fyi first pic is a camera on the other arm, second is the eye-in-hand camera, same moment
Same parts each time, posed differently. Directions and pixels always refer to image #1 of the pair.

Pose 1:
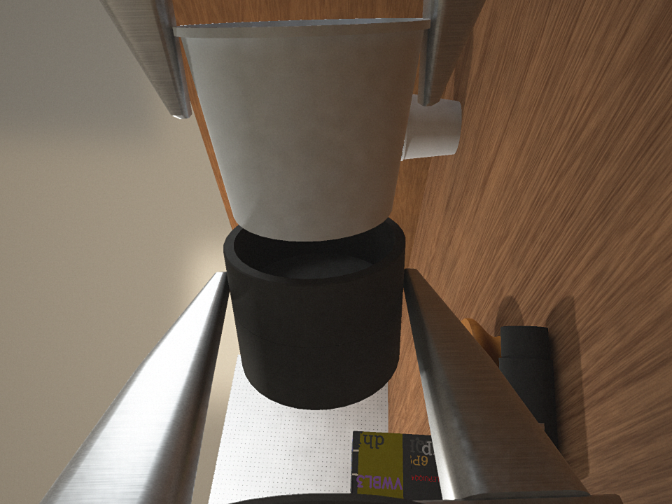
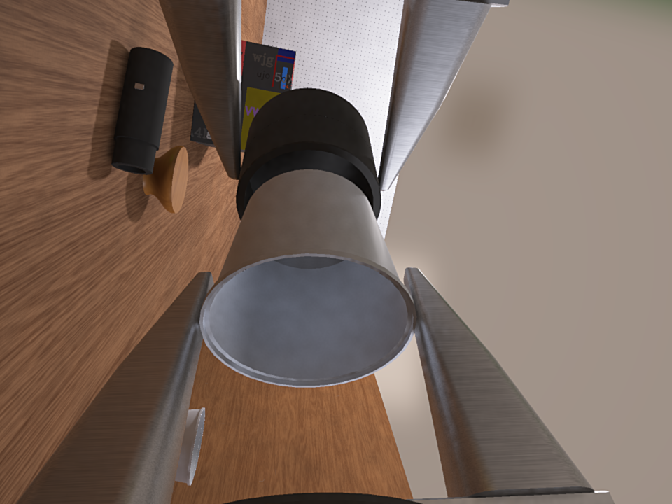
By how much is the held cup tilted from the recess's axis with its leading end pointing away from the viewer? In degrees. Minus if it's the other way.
0
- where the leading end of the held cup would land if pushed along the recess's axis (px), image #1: [314, 236]

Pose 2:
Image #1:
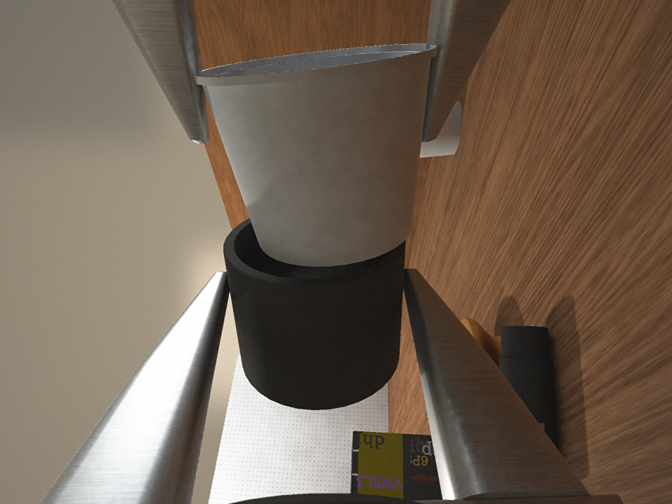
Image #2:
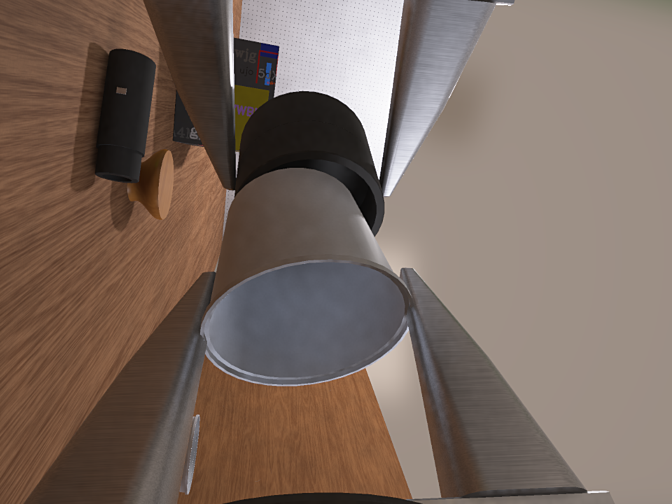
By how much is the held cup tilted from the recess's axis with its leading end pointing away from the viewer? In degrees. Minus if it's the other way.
-1
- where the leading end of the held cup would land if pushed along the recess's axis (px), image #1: [334, 234]

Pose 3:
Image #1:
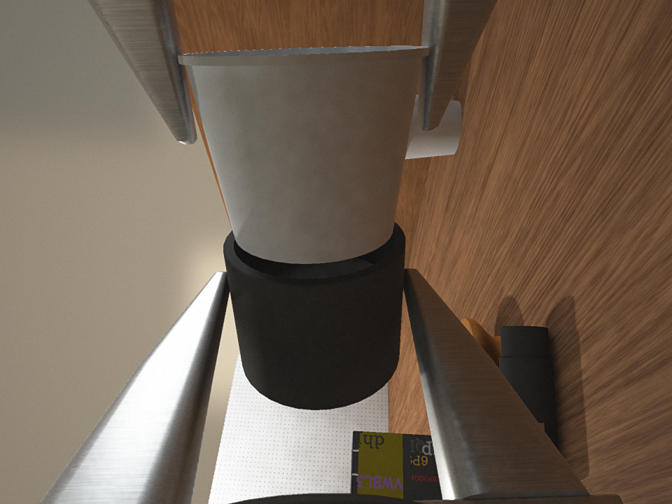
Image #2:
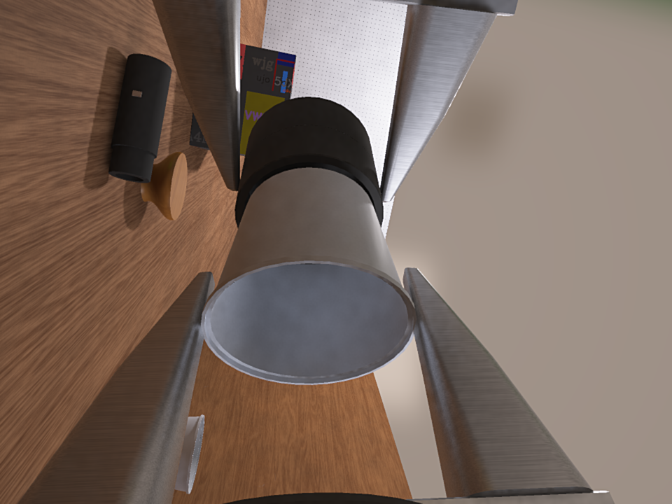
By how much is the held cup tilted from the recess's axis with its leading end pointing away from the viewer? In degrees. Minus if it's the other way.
-3
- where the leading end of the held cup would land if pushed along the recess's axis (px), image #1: [314, 240]
